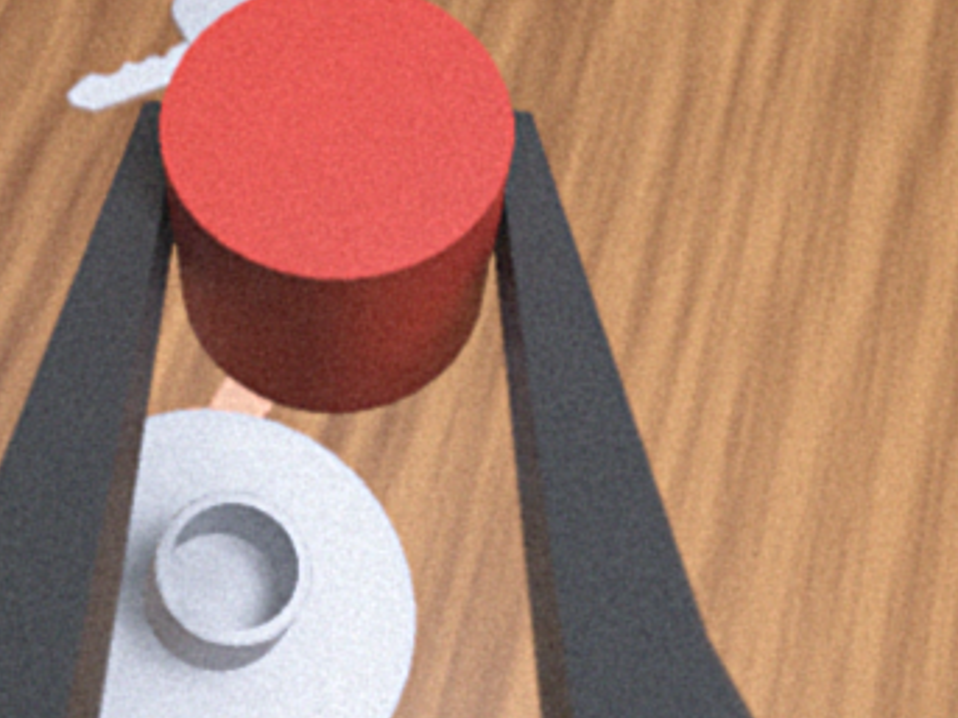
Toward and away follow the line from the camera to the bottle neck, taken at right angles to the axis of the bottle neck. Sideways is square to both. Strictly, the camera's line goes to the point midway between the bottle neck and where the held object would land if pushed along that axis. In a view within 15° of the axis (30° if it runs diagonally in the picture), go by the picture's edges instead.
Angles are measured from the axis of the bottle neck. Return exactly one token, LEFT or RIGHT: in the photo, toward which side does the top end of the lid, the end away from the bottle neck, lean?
LEFT
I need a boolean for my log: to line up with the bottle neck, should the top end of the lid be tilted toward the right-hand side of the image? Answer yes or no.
yes
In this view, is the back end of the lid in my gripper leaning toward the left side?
Yes
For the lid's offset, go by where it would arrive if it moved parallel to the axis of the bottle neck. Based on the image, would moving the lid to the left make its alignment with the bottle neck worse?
Yes
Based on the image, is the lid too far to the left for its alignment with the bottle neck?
Yes
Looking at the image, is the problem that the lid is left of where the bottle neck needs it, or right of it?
It's left of it.
